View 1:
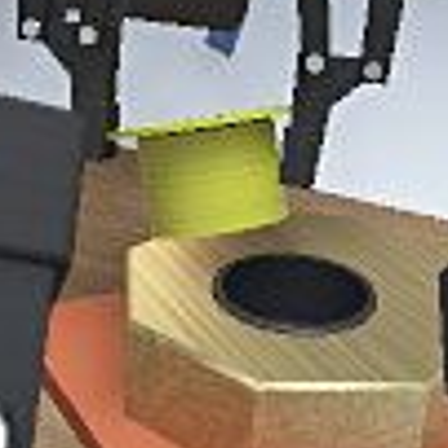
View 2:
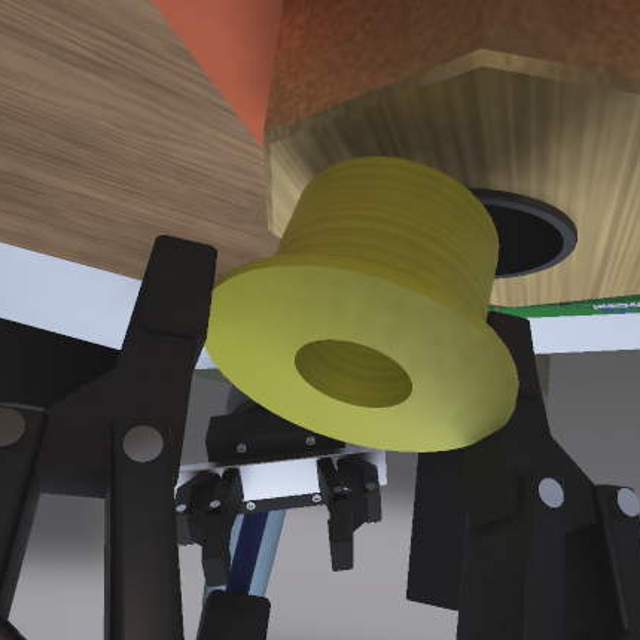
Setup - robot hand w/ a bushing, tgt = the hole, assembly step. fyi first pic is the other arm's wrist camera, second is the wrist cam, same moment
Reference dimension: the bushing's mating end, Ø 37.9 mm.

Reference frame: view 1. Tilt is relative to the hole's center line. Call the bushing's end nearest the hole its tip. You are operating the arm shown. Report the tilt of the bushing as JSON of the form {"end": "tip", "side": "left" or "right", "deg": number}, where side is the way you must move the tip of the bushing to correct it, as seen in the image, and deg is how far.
{"end": "tip", "side": "left", "deg": 14}
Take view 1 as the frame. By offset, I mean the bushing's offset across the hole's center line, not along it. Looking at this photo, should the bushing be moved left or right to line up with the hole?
It should be moved right.
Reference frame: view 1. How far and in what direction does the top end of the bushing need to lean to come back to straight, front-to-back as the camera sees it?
17° toward the camera
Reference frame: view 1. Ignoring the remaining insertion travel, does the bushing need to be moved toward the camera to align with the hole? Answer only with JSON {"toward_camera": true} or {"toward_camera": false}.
{"toward_camera": true}
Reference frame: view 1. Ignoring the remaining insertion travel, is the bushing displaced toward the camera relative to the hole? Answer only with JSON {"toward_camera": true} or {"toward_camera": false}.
{"toward_camera": false}
